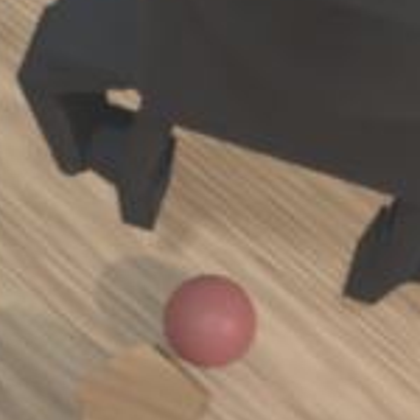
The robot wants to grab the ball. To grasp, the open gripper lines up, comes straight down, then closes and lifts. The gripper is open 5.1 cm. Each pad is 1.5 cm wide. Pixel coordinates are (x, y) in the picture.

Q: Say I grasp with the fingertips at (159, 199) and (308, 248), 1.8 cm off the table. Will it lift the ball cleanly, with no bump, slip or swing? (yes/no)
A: no
